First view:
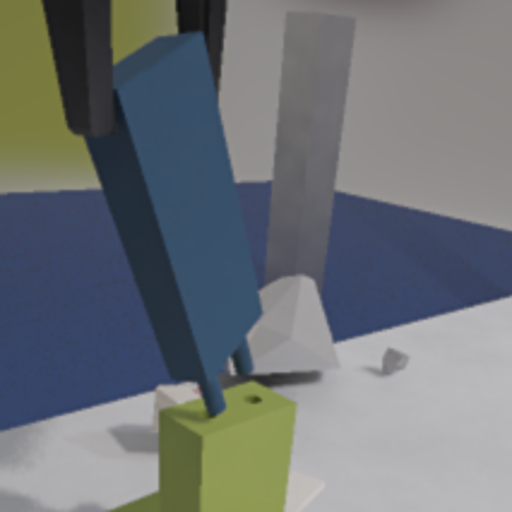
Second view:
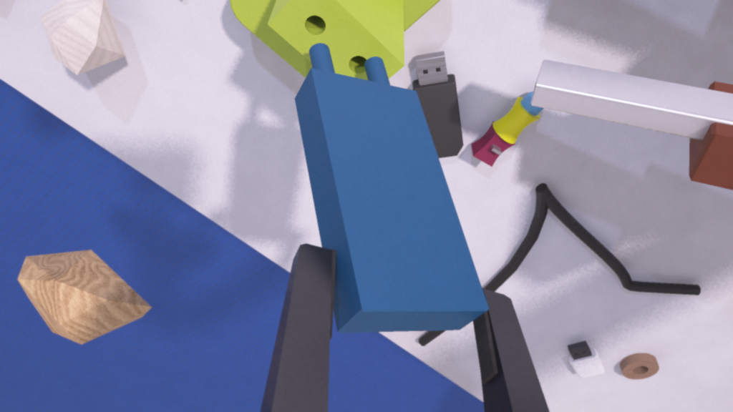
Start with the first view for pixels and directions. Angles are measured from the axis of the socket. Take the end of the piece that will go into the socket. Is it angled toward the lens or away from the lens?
Away from the lens
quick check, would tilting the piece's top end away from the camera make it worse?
no
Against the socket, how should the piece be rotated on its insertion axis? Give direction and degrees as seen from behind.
Clockwise 19°
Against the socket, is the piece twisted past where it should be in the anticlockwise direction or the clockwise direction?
anticlockwise
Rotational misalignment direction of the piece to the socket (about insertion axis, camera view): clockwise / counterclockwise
counterclockwise
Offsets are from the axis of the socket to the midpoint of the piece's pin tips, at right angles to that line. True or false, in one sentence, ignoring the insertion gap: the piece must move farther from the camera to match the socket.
True, it must move farther from the camera.
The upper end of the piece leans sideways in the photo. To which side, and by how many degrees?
Left, 16°
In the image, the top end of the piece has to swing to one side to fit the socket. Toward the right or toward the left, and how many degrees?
Toward the right, 16°
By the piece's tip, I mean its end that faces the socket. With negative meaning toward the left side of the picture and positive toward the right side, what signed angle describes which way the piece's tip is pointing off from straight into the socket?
+16°
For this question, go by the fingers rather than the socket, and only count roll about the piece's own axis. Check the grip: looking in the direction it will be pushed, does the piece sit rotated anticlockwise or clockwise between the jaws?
It sits rotated clockwise between the jaws.
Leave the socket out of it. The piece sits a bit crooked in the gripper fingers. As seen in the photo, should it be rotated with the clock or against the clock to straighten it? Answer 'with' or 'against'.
against
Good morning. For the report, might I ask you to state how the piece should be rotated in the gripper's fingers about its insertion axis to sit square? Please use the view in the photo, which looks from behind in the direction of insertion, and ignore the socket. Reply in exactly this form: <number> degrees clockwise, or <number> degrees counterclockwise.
5 degrees counterclockwise
